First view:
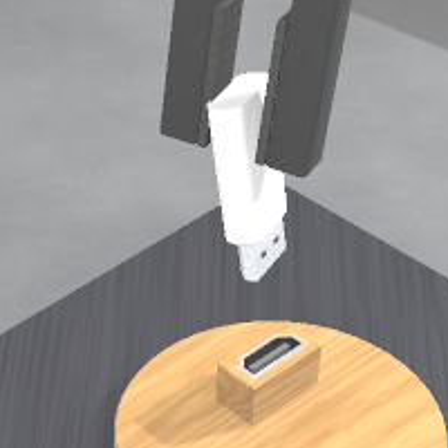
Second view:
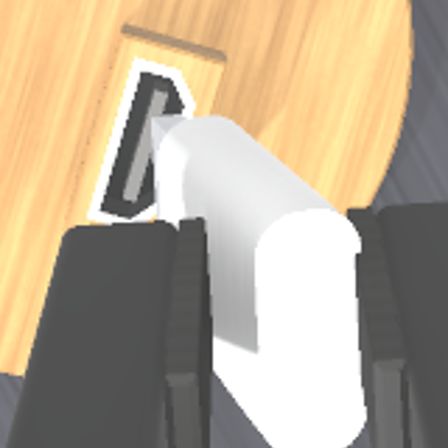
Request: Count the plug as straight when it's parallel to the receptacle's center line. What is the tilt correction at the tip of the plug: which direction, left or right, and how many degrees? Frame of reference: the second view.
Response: Right, 13°
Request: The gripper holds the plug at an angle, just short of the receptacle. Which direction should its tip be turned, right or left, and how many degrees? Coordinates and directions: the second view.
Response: Right, 13 degrees
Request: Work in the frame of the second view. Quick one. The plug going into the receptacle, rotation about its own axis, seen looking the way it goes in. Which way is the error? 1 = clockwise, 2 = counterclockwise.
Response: 2
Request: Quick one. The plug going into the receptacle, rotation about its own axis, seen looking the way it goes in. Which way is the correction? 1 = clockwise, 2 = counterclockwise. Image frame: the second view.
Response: 1
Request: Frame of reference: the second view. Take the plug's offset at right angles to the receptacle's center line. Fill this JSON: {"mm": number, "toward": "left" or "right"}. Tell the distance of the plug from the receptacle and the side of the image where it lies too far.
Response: {"mm": 3.2, "toward": "right"}
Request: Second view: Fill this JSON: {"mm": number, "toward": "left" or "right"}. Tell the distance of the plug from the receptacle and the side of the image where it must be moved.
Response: {"mm": 3.2, "toward": "left"}
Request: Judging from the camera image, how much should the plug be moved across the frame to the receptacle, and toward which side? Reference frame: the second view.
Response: 3.2 mm toward the left
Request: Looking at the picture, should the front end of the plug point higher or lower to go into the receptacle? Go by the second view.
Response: lower
